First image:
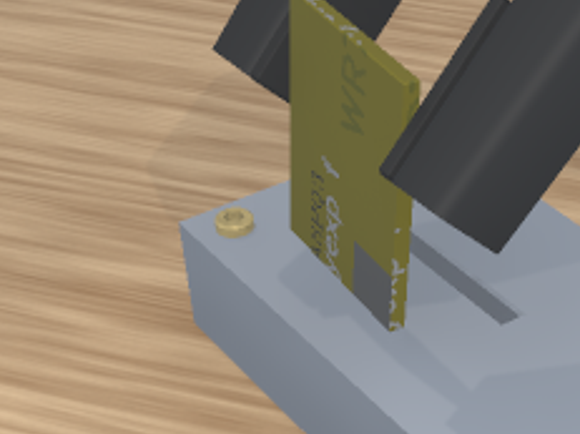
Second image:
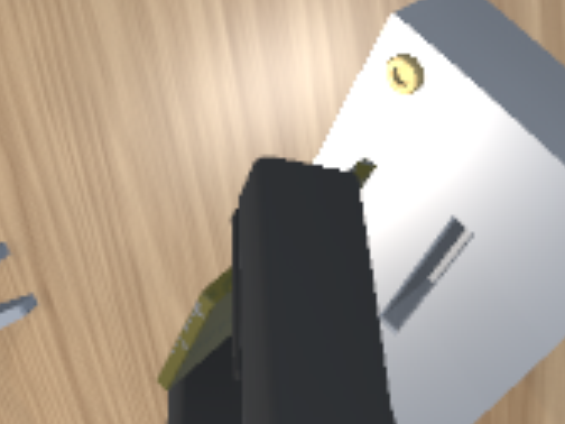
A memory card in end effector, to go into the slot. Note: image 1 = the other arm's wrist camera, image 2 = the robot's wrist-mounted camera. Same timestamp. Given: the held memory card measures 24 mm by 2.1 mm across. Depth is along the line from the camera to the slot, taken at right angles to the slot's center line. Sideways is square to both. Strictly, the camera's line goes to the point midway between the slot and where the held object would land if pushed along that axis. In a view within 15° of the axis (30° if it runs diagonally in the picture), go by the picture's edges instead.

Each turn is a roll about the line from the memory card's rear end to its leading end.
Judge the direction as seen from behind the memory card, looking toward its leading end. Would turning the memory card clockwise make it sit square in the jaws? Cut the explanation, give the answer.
No
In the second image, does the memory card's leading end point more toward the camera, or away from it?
Away
